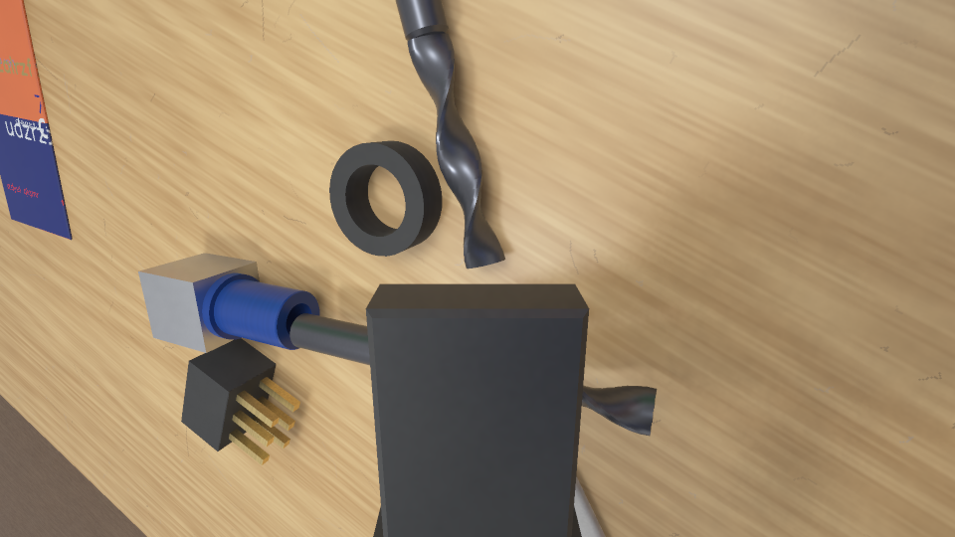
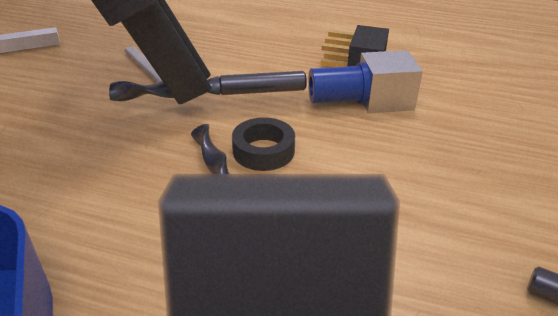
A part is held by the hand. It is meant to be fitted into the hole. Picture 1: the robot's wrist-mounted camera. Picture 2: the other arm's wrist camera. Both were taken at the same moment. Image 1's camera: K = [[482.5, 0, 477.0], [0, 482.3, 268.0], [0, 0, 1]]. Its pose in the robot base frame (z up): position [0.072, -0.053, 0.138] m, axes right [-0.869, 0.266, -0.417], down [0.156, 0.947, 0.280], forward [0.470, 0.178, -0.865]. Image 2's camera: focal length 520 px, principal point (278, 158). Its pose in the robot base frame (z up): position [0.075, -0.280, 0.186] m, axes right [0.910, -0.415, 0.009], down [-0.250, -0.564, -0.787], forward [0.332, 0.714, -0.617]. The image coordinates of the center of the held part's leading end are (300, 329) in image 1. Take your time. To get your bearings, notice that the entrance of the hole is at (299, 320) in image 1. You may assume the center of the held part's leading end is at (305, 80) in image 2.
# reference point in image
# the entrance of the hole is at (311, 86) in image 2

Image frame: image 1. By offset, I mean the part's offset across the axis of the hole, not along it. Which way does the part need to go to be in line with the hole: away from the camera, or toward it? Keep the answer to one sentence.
It needs to go away from the camera.
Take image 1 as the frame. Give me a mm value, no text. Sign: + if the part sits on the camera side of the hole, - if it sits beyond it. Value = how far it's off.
2
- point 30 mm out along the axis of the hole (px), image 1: (364, 335)
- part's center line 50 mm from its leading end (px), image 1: (417, 357)
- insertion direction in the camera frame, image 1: [-0.91, -0.13, 0.40]
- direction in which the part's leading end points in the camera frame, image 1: [-0.91, -0.13, 0.40]
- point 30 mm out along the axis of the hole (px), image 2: (265, 88)
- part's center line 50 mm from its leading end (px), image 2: (228, 84)
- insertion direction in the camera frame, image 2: [0.99, -0.07, 0.11]
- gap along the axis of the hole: 4 mm
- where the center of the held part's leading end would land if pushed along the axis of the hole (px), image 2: (310, 80)
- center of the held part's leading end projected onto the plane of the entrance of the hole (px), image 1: (292, 327)
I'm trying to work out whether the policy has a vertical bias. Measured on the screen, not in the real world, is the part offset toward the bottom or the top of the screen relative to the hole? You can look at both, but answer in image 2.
Top
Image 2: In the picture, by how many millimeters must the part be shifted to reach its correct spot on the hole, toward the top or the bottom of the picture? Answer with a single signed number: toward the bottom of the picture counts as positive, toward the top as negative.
+4 mm
